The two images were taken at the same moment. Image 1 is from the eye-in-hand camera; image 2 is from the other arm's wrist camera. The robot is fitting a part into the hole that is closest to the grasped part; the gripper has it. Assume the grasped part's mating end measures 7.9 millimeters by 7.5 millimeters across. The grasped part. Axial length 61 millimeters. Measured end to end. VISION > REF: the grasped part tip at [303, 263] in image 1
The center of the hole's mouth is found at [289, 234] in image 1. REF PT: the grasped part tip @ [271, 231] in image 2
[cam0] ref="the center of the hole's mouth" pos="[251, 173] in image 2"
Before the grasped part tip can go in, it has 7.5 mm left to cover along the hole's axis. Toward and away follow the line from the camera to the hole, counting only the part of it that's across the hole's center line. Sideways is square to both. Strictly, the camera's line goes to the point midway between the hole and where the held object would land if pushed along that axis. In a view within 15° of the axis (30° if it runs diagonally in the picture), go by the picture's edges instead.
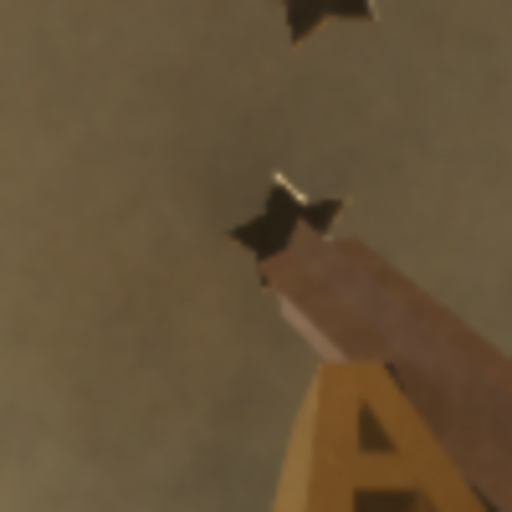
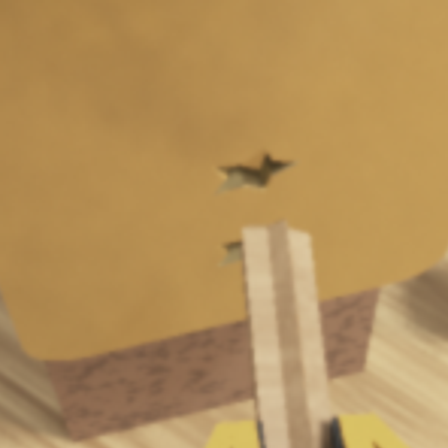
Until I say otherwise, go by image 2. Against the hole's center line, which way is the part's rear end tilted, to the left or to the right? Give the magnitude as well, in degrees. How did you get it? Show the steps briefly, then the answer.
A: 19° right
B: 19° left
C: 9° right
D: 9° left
Tip at [271, 231]
20 mm back along its center line: [289, 409]
If it were straight, that would be at [321, 405]
The difference has a component of 31.7 px to the left
At about 9.75 px/mm, that's 31.7 / 9.75 = 3.3 mm
Its rear end leans asin(3.3 / 20) = 9° that way, so its tip points to the right
Answer: D
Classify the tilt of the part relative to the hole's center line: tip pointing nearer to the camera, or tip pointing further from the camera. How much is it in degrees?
further, 2°
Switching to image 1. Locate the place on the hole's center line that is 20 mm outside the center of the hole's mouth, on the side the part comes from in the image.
[343, 324]
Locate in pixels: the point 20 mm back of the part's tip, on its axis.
[416, 366]
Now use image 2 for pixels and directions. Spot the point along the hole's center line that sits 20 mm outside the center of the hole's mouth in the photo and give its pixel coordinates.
[299, 337]
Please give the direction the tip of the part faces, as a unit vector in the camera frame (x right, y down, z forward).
[-0.07, -0.83, 0.56]
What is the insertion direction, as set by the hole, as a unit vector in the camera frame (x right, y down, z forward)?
[-0.24, -0.81, 0.54]
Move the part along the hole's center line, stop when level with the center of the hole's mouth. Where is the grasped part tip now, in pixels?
[254, 173]
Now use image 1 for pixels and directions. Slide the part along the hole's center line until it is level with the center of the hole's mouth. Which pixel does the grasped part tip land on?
[285, 233]
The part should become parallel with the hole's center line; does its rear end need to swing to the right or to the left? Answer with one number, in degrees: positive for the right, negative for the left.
-8
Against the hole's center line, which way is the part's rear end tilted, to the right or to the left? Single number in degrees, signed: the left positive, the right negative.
-8
